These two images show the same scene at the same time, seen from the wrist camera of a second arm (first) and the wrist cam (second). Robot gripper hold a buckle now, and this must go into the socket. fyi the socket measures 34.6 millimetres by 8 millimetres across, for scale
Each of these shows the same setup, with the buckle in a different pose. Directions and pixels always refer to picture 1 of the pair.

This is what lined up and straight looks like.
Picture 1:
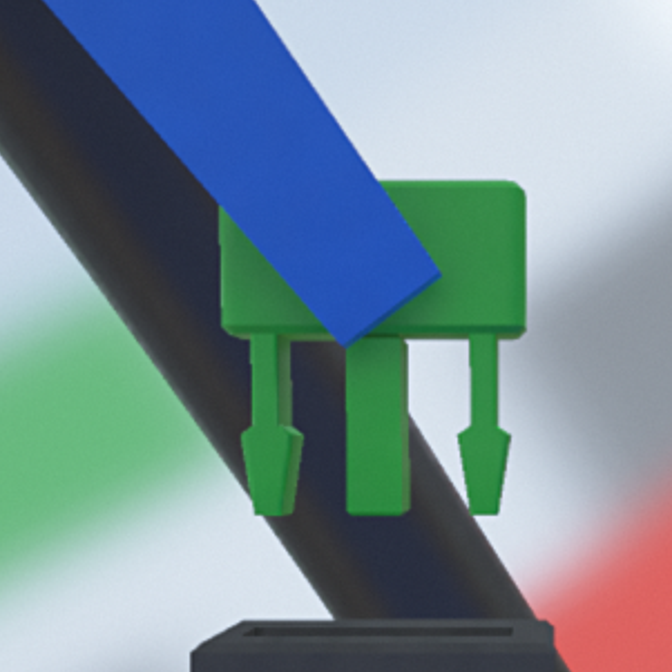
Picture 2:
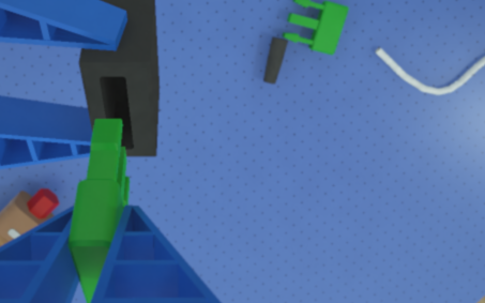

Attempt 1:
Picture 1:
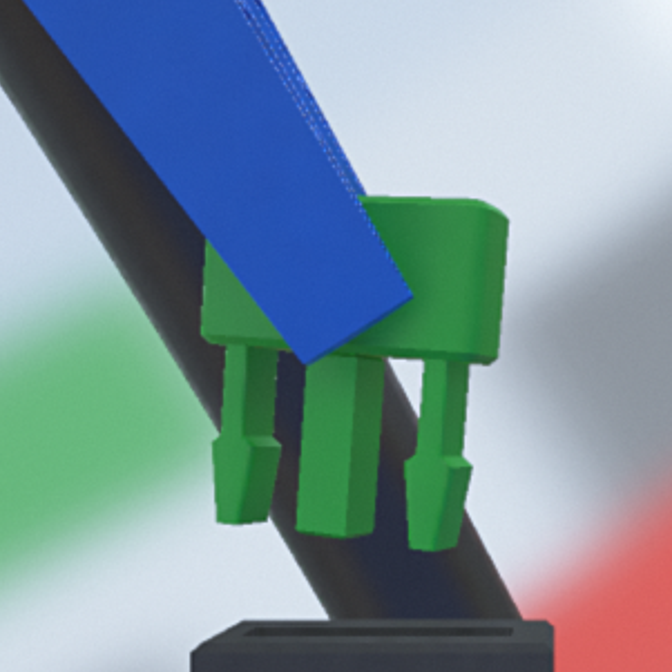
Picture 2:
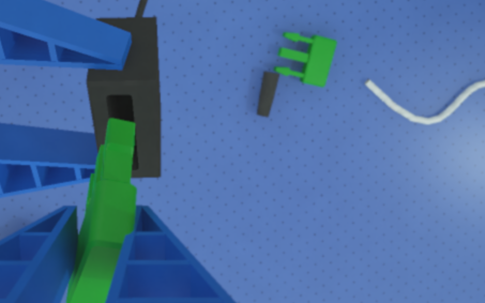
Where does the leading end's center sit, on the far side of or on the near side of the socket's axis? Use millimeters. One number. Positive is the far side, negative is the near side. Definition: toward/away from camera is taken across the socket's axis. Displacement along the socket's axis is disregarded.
-1.7
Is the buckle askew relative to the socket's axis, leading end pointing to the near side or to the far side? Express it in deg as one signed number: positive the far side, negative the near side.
+2.7
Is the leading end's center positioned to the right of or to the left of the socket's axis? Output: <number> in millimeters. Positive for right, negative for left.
-5.6
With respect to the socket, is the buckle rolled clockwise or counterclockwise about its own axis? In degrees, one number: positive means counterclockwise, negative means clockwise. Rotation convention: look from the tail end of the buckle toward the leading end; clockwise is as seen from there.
-18.0
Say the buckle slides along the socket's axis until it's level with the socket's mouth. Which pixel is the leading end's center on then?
[336, 634]

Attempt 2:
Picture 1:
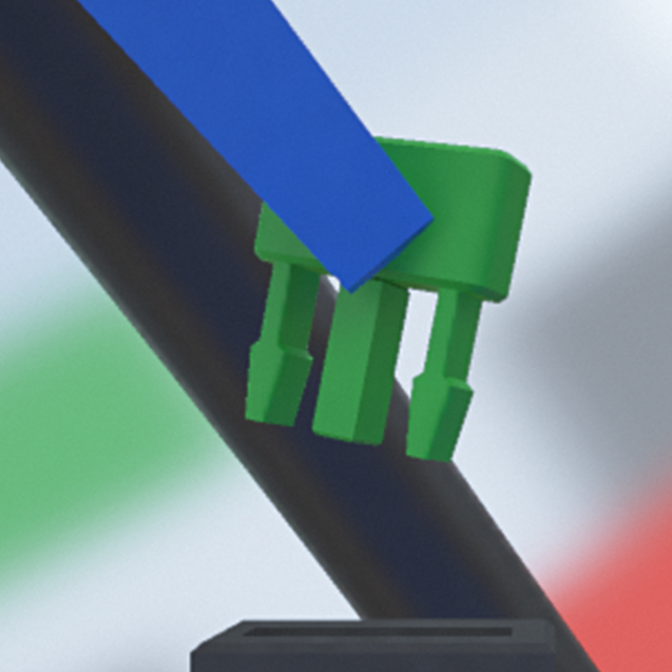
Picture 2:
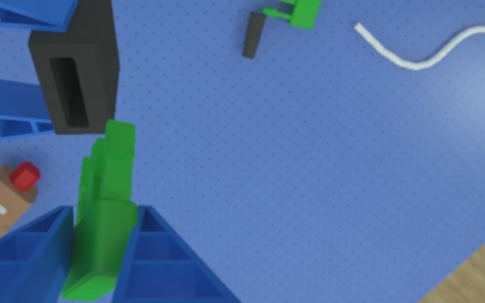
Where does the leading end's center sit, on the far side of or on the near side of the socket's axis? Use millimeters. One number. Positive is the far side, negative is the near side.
+16.1
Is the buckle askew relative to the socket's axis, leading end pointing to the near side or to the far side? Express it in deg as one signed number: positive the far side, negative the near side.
+2.9
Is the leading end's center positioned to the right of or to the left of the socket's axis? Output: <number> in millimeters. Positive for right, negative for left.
-4.3
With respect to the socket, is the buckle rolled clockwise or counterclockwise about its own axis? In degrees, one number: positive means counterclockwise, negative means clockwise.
-23.3
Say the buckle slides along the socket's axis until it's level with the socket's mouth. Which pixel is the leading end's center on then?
[348, 615]

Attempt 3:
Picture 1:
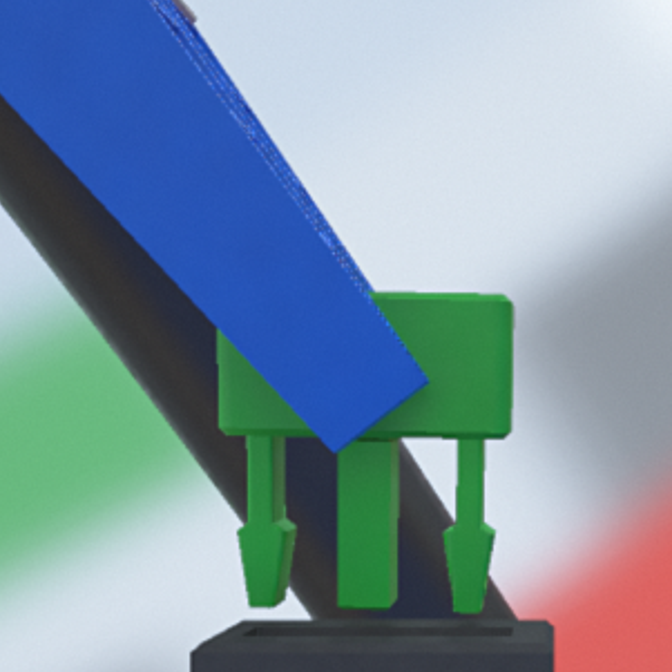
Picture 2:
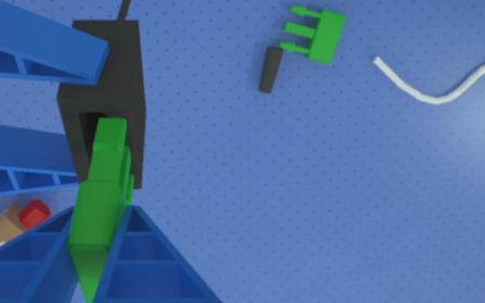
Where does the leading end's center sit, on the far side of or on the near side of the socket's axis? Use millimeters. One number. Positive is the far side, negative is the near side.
+6.4
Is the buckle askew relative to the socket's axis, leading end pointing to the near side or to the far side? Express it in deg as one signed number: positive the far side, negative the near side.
+2.4
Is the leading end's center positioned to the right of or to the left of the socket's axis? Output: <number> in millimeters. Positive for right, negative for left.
-1.5
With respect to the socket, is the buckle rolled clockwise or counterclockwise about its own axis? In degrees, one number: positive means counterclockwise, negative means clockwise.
0.0
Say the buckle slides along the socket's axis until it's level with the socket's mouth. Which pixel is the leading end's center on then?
[368, 624]
